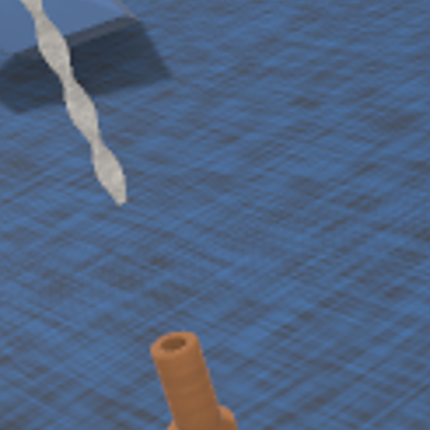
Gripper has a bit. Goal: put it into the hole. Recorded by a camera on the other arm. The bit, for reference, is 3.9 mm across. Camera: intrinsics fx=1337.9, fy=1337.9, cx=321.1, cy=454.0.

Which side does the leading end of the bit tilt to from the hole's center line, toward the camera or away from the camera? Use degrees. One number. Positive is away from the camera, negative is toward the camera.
-13
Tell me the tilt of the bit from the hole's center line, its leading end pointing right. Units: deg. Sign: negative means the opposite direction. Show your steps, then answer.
Leading end at (122, 201)
20 mm back along its center line: (65, 75)
If it were straight, that would be at (81, 76)
The difference has a component of 14.7 px left
At about 6.89 px/mm, that's 14.7 / 6.89 = 2.1 mm
Its top leans asin(2.1 / 20) = 6° that way, so its leading end points right
=> 6
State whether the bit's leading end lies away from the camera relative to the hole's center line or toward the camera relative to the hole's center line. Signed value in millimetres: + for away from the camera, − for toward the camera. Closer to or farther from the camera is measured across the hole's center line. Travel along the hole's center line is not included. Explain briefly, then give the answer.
Leading end at (122, 201), hole at (173, 343)
Gap along the axis ≈ 29.2 mm
Pushed straight in, it lands at (173, 360)
Its miss has a component of 16.8 px toward the camera
Scale that way ≈ 2.9 px/mm
Offset = 16.8 / 2.9 = 5.8 mm
=> -5.8
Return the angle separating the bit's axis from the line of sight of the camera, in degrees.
81 degrees
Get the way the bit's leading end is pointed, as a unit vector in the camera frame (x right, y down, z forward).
[0.36, 0.85, 0.38]
